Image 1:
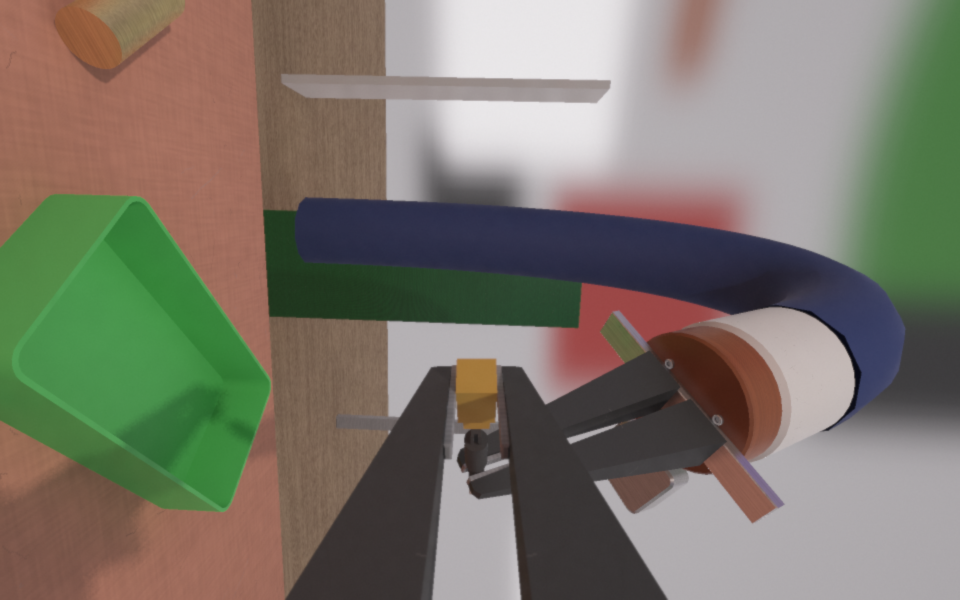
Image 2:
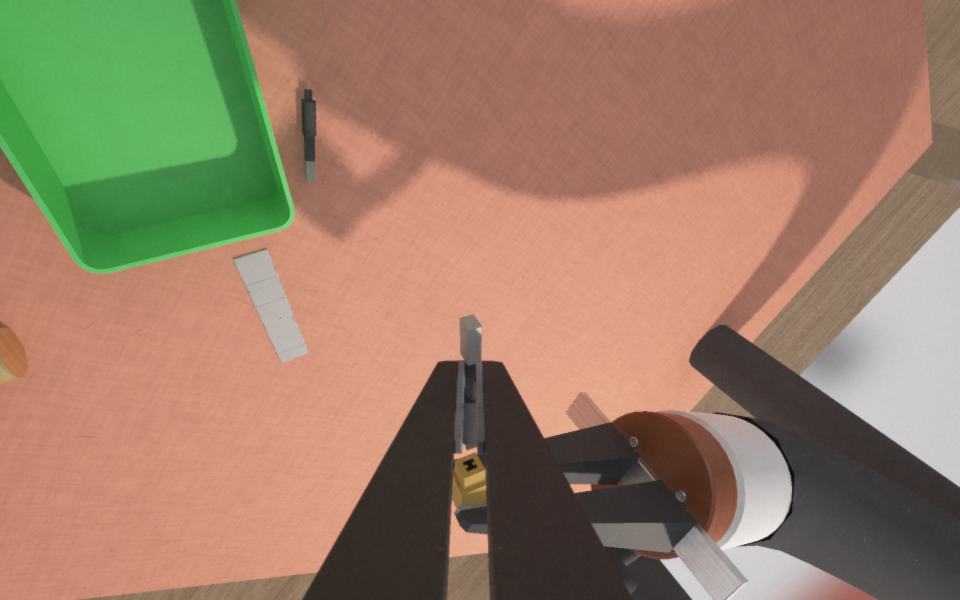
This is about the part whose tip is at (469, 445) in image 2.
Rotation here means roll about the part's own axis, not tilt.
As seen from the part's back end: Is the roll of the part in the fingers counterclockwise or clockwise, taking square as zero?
counterclockwise
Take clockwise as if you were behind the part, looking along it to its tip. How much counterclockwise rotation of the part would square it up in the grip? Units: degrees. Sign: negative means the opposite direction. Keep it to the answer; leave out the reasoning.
-25
